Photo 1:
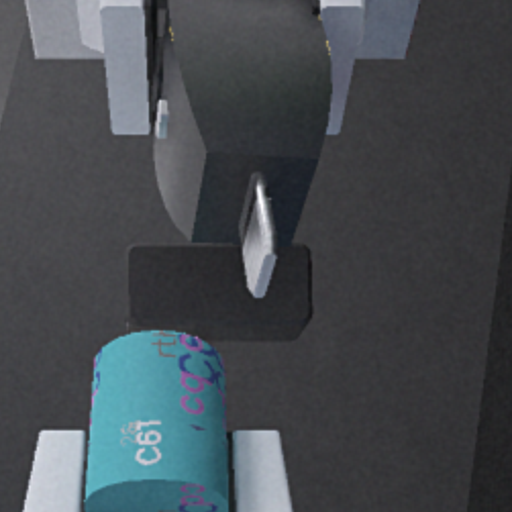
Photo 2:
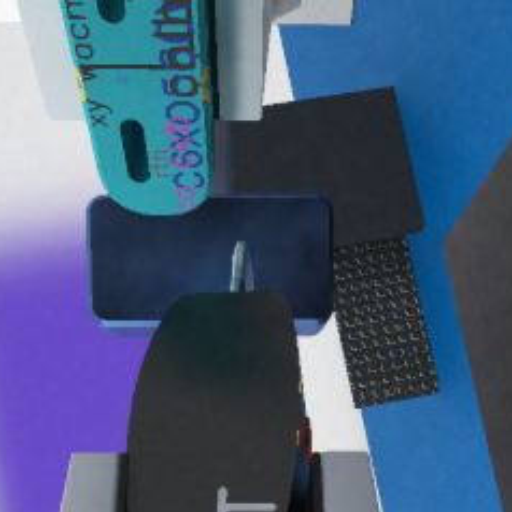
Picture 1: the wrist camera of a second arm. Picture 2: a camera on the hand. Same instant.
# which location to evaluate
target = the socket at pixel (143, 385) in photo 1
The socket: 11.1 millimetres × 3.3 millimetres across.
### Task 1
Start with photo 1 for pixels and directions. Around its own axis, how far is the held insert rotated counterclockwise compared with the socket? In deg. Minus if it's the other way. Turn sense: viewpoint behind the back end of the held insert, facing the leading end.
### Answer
+8
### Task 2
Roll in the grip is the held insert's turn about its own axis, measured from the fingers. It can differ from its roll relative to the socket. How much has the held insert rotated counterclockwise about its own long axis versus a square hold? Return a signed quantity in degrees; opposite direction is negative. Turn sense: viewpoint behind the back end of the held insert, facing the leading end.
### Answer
+7
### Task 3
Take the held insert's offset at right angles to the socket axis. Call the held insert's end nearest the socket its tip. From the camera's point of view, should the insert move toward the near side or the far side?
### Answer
Toward the far side.
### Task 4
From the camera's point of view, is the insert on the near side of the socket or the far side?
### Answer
The near side.
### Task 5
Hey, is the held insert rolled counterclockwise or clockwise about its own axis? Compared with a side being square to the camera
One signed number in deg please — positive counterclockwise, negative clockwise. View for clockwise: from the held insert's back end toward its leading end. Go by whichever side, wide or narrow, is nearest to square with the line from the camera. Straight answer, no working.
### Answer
+20
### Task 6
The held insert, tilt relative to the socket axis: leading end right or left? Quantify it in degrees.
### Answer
Right, 4°
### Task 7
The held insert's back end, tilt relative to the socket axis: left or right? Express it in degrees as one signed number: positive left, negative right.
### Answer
+4
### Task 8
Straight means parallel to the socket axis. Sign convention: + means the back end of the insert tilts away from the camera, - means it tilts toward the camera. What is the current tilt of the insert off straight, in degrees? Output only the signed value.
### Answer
+3
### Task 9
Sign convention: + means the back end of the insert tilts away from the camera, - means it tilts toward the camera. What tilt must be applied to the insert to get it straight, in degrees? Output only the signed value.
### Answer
-3
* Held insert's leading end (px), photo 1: (264, 276)
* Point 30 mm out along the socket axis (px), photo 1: (148, 224)
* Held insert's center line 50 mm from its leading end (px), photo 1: (224, 46)
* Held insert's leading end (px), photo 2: (245, 258)
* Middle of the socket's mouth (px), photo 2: (135, 152)
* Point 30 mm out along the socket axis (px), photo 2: (124, 325)
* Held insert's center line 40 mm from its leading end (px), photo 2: (225, 478)
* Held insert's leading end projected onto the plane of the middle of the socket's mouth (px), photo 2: (244, 229)
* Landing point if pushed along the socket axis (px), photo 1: (266, 315)
